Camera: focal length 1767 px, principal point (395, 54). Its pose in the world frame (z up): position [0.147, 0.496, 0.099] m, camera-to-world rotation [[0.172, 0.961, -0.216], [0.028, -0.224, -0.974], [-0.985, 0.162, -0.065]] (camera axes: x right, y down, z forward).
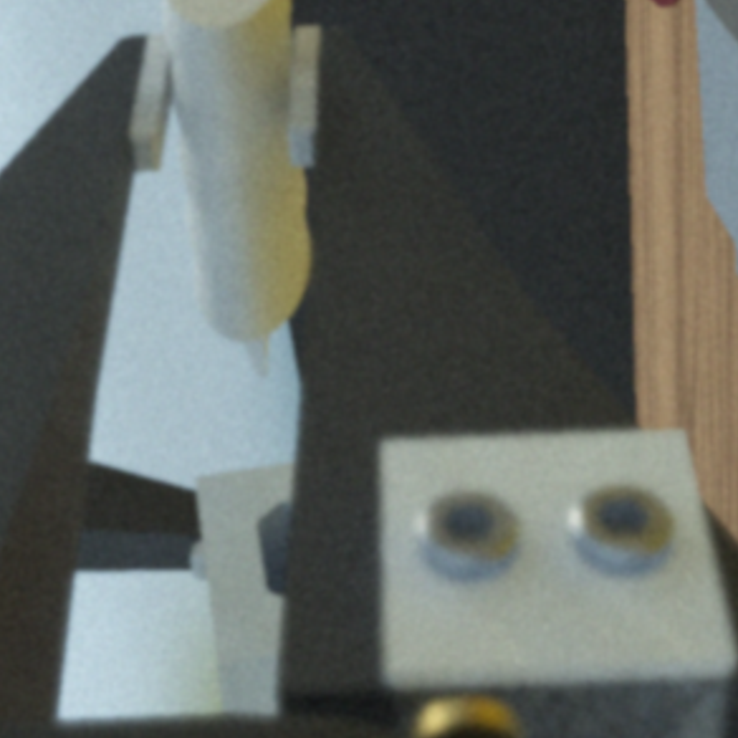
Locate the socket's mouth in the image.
(280, 552)

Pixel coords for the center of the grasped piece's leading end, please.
(261, 361)

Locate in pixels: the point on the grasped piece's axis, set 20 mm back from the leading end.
(246, 199)

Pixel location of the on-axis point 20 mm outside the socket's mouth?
(267, 410)

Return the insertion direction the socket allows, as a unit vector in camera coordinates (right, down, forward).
[0.03, 0.86, 0.51]

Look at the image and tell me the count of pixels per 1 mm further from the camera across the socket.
7.1

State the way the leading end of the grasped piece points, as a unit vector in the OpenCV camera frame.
[0.03, 0.86, 0.51]

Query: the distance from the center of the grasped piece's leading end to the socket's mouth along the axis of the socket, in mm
23.5

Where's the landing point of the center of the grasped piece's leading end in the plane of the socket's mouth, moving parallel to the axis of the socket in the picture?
(277, 528)

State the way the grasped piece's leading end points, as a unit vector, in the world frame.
[0.72, -0.69, 0.07]

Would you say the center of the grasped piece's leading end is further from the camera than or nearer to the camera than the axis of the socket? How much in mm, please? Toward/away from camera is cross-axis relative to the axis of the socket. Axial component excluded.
3.5 mm further

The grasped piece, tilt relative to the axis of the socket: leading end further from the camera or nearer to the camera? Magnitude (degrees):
0 degrees

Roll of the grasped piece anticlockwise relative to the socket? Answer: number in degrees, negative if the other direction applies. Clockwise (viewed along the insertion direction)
-9
